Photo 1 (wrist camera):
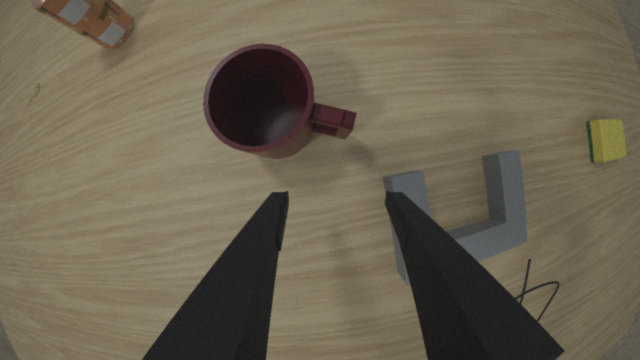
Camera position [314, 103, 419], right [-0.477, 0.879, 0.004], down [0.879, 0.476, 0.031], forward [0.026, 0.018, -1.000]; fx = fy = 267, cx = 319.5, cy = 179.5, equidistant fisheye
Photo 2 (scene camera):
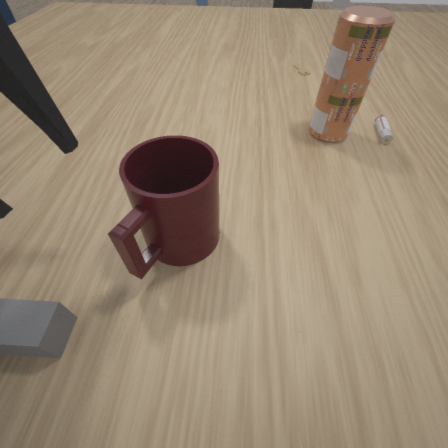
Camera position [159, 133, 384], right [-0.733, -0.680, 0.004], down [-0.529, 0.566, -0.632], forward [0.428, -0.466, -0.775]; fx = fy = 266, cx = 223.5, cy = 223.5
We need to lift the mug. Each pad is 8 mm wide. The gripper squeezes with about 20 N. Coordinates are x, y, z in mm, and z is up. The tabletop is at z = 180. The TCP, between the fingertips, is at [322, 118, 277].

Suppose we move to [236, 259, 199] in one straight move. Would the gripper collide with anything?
Yes

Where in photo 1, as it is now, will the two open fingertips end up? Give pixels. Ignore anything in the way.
[477, 178] and [516, 179]

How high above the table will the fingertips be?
19 mm
